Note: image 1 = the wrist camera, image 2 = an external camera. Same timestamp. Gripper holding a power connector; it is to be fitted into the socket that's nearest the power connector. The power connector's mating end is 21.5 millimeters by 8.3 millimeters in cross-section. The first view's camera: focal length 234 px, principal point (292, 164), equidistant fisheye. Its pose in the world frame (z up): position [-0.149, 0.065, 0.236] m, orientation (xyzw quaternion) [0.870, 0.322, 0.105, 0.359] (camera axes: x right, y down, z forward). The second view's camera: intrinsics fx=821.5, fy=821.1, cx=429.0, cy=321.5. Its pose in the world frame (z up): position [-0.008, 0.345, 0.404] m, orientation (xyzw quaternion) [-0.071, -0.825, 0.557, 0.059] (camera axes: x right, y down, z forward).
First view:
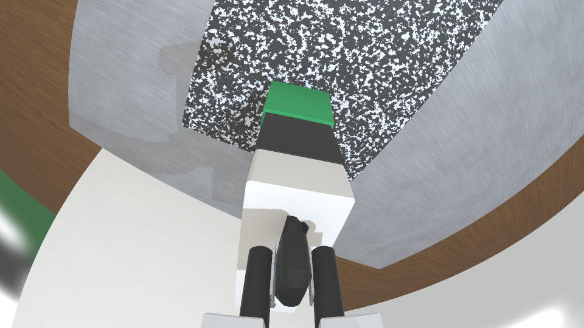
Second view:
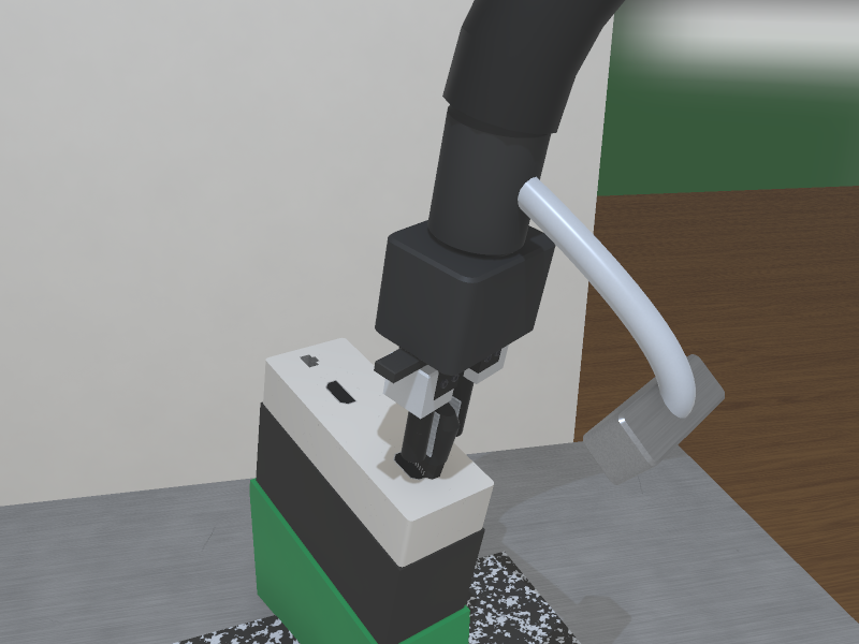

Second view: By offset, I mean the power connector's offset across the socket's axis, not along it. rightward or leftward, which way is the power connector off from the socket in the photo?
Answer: rightward
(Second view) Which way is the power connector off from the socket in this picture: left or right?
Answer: right
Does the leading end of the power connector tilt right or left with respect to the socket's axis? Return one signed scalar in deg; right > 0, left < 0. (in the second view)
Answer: -5
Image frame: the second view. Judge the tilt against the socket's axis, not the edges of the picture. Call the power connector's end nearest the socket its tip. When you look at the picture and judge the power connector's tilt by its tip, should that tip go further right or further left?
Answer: The tip should go further right.
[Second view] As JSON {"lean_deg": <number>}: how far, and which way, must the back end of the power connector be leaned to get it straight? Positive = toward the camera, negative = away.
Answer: {"lean_deg": -6}
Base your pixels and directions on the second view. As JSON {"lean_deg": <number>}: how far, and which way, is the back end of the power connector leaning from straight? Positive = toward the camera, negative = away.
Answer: {"lean_deg": 6}
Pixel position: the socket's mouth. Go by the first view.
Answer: (298, 234)
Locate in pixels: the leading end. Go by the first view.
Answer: (290, 230)
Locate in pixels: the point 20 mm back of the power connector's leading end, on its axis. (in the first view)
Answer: (291, 255)
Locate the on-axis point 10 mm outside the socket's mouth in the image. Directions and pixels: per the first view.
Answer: (298, 247)
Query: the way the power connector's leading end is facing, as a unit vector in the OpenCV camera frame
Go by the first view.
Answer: [-0.04, -0.40, 0.92]
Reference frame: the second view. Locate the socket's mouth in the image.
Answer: (408, 466)
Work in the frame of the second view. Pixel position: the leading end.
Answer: (422, 464)
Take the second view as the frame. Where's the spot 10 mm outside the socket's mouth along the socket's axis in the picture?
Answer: (411, 451)
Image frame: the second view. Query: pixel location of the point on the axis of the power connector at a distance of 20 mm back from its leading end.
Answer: (431, 439)
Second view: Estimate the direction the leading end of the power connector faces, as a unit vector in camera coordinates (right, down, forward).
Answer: [-0.23, 0.76, 0.61]
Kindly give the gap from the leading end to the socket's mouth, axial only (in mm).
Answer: 1.6
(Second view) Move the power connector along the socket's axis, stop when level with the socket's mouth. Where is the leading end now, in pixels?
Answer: (422, 467)
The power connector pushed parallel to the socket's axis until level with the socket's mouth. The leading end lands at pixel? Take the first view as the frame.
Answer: (290, 228)
